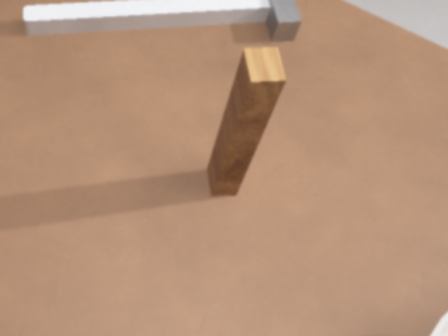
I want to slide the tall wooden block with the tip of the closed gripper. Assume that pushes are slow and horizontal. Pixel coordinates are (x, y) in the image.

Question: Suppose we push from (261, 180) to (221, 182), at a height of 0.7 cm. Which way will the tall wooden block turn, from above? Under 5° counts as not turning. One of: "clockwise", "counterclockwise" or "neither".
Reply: clockwise
